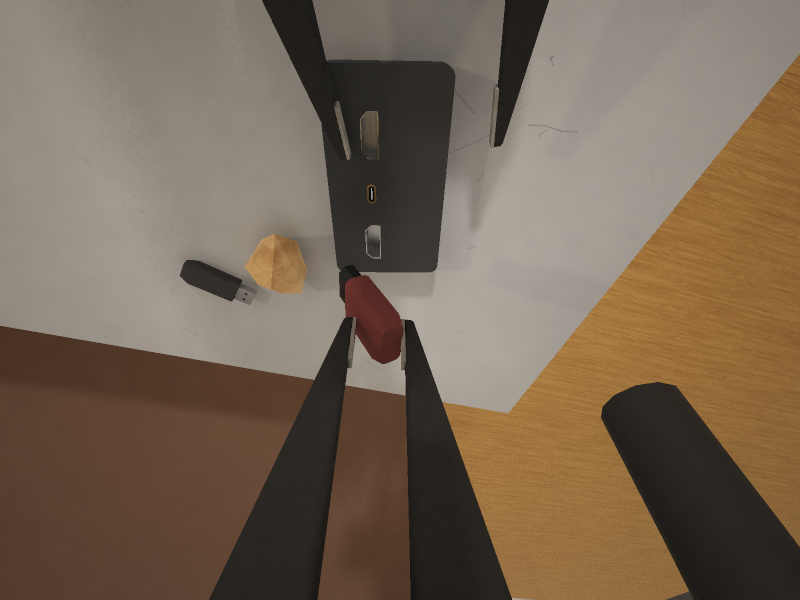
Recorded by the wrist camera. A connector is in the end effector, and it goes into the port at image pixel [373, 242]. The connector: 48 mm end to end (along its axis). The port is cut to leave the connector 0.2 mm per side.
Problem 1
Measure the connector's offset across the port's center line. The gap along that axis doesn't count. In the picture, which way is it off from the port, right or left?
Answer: left

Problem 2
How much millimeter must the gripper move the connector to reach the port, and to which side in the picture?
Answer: 11.7 mm to the right

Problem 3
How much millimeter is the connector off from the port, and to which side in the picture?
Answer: 11.7 mm to the left

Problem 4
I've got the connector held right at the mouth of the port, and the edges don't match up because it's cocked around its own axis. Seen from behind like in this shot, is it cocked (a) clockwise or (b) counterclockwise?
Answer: a

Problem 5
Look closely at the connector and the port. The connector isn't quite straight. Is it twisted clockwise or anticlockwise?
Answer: clockwise

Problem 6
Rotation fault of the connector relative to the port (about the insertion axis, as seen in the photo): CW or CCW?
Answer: CW

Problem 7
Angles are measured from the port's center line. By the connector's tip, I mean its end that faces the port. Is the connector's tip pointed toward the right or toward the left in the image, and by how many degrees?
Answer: Toward the left, 30°

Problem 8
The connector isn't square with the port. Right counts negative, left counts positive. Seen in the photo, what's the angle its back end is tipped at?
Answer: -30°

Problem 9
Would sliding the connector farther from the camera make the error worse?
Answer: Yes

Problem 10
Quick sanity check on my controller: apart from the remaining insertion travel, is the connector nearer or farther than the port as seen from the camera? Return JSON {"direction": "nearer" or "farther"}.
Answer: {"direction": "farther"}
